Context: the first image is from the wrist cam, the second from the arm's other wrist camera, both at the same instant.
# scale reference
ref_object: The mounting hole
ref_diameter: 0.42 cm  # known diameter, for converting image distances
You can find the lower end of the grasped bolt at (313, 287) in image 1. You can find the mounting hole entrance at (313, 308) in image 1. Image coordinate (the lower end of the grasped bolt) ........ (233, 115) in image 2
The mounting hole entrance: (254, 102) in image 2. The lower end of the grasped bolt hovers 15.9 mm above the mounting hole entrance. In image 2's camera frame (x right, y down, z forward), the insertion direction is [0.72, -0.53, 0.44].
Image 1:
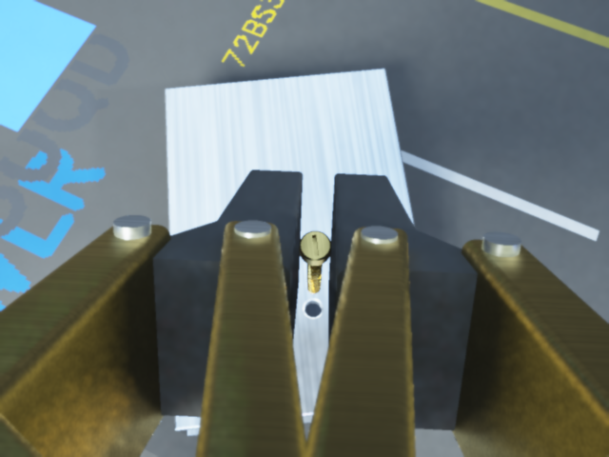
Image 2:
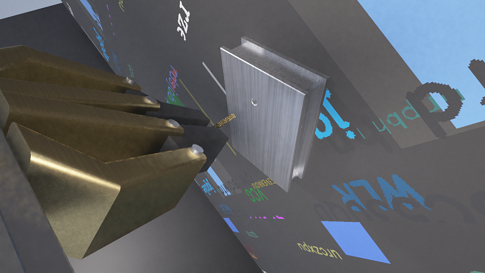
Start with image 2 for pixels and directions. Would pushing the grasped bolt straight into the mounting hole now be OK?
Yes. It's lined up and straight, so guide it straight in.
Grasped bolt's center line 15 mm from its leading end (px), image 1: (314, 265)
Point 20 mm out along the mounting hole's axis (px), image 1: (314, 283)
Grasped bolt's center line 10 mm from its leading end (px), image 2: (220, 124)
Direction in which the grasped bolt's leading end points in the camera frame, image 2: [0.72, -0.53, 0.44]
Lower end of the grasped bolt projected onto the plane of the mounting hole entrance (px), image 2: (253, 102)
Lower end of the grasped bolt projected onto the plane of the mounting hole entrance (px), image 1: (313, 306)

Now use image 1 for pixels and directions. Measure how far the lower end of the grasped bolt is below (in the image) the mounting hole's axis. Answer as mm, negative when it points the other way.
-0.4
